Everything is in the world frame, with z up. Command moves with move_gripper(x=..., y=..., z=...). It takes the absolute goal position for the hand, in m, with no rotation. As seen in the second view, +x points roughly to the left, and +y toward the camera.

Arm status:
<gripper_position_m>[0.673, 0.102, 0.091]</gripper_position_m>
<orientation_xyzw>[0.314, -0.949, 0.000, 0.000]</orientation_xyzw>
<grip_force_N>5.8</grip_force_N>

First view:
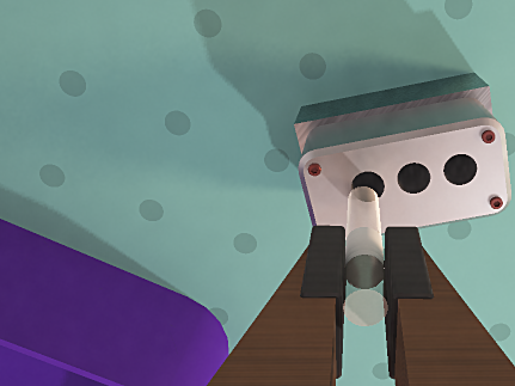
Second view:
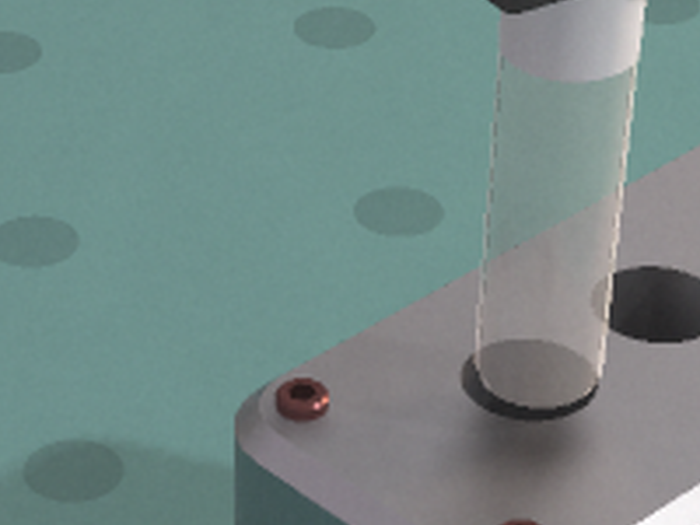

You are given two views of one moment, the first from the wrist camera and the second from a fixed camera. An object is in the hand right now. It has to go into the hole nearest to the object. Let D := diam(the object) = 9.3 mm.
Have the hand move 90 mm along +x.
move_gripper(x=0.763, y=0.102, z=0.091)

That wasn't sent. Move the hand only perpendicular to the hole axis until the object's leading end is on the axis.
move_gripper(x=0.673, y=0.099, z=0.091)

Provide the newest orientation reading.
[0.314, -0.949, 0.000, 0.000]
